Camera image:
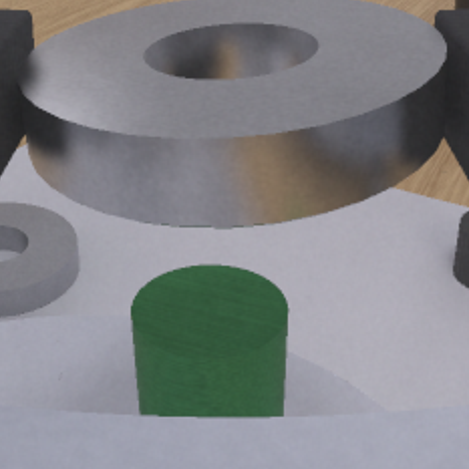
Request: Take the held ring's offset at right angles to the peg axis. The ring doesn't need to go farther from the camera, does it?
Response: No, it doesn't.
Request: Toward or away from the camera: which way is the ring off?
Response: Away from the camera
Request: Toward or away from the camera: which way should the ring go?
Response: Toward the camera
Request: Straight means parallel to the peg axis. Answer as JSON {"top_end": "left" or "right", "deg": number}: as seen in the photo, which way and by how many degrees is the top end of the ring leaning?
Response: {"top_end": "left", "deg": 3.7}
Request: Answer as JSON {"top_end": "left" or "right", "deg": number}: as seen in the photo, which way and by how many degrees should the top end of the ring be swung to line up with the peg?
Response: {"top_end": "right", "deg": 3.7}
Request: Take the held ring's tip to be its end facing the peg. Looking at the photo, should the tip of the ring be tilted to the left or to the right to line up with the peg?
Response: To the left.
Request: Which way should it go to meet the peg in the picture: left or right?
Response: Left
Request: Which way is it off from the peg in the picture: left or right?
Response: Right
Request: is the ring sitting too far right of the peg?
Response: yes
